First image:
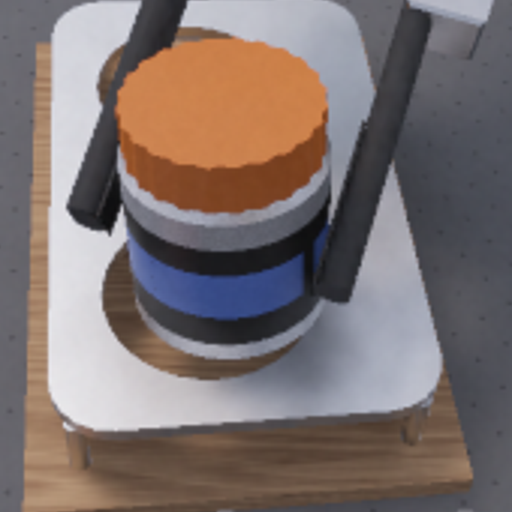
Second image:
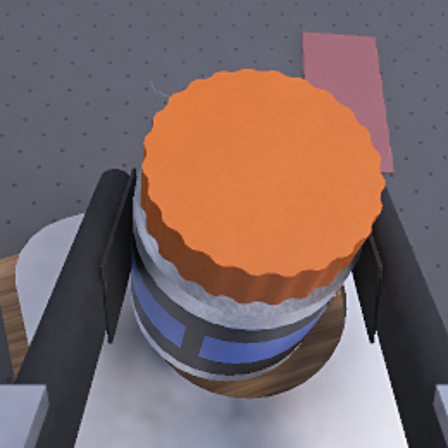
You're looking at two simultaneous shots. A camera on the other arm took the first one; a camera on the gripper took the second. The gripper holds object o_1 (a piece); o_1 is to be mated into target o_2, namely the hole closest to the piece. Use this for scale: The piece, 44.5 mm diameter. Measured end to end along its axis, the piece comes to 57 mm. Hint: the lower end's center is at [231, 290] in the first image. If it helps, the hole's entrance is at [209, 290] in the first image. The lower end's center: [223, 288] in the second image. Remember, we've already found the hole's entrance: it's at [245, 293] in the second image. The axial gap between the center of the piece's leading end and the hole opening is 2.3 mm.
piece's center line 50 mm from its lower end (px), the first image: [223, 124]
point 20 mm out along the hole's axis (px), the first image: [210, 235]
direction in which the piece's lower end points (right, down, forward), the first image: [0.00, 0.73, 0.69]
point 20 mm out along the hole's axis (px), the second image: [251, 253]
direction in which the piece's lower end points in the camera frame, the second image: [-0.15, 0.57, 0.81]
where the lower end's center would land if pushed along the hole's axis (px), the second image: [223, 293]
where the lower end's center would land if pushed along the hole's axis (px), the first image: [231, 296]
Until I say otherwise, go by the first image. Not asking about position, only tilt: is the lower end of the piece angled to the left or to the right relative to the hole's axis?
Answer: right
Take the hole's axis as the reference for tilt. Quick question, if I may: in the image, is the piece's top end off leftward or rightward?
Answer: It is off 4° leftward.
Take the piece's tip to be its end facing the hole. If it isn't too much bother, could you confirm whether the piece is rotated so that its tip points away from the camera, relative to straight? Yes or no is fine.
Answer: No
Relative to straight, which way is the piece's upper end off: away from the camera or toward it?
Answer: Its upper end is off away from the camera.
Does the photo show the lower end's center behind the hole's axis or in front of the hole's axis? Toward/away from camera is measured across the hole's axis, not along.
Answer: in front
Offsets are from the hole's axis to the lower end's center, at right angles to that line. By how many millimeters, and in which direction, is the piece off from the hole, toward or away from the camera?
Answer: 2 mm toward the camera
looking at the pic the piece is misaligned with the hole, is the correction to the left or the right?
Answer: to the left
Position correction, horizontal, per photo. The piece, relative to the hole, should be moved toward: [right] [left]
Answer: Left
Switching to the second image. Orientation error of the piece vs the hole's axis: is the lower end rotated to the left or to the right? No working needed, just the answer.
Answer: left
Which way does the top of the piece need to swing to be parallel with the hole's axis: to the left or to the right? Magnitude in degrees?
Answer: left, 5°
